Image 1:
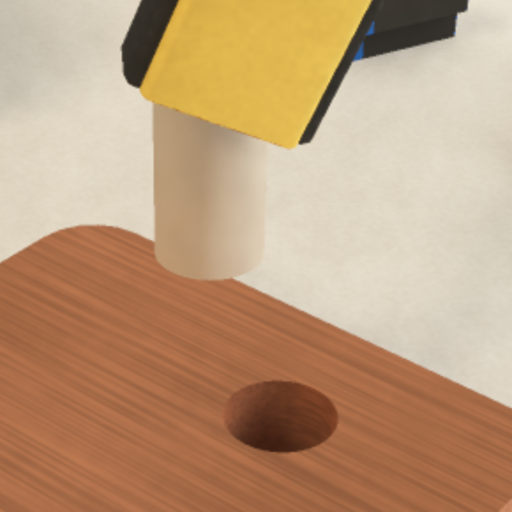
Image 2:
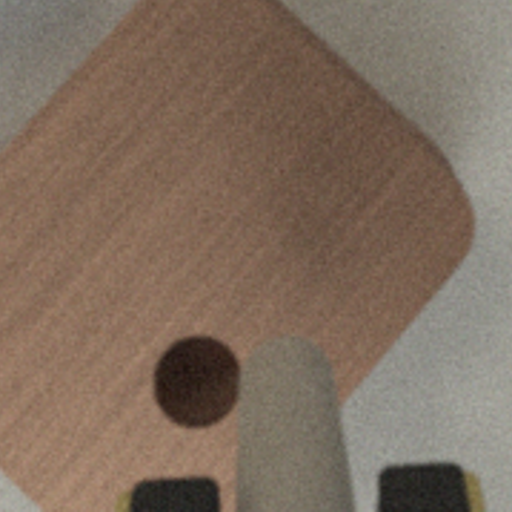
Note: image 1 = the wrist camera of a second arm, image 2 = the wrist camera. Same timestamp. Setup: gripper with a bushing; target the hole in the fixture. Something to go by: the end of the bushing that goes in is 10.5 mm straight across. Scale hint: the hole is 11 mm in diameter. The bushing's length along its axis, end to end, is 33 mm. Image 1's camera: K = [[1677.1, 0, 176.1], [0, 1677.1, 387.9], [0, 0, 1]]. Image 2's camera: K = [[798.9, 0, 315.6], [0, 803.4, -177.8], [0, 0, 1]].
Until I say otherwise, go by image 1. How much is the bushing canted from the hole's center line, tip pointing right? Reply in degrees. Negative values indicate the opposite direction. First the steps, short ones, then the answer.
Tip at [209, 251]
10 mm back along its center line: [210, 157]
If it were straight, that would be at [211, 159]
The difference has a component of 1.0 px left
At about 10.86 px/mm, that's 1.0 / 10.86 = 0.1 mm
Its rear end leans asin(0.1 / 10) = 1° that way, so its tip points right
So: +1
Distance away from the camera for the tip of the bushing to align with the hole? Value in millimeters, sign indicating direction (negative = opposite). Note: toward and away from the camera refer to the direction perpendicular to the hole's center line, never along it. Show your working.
Image 1: tip at [209, 251], hole at [280, 415]
Image 2: tip at [286, 385], hole at [197, 382]
Let g be the gap along the axis, d the offset away from image 1's camera, and s the offset to the right in image 1
s ≈ -7.3 mm
In image 1 it looks 15.3 mm out along the axis: 0.78 g + 0.62 d + 0.02 s = 15.3
In image 2 it looks 9.6 mm across the axis (right is positive): 1.0 d + 0.08 s = 9.6
Solving: g = 11.7 mm, d = 10.2 mm
So: -10.2
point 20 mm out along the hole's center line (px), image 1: [289, 236]
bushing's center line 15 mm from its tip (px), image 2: [294, 489]
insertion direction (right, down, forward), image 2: [-0.04, 0.07, 1.00]
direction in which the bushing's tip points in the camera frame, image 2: [-0.08, 0.07, 0.99]
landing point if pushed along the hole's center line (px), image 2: [286, 325]
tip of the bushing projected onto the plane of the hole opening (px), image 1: [207, 349]
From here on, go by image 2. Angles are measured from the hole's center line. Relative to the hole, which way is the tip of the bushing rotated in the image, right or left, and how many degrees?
Left, 2 degrees
